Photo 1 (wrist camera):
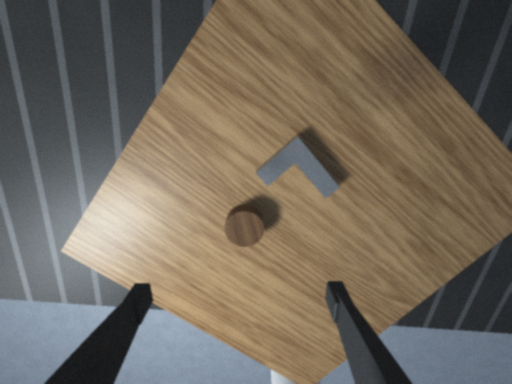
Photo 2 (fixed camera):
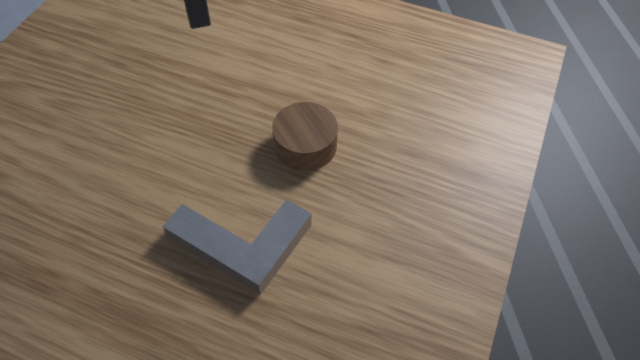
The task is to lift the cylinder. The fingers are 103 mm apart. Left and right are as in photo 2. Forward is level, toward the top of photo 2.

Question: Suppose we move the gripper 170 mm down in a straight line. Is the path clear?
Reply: No
